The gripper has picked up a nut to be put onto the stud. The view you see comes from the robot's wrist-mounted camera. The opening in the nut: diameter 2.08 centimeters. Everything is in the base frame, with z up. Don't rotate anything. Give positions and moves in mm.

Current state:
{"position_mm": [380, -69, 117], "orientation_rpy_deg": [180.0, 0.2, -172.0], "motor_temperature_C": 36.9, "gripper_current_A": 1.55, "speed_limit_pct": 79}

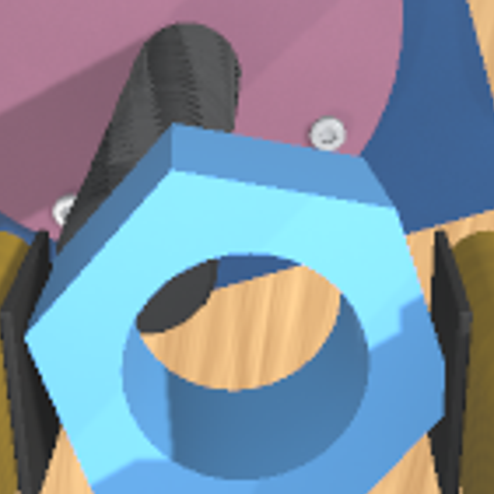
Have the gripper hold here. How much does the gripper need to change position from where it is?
[0, 0, 0]
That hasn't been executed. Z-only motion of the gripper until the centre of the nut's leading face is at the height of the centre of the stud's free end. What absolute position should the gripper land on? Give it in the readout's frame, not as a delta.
[380, -69, 96]
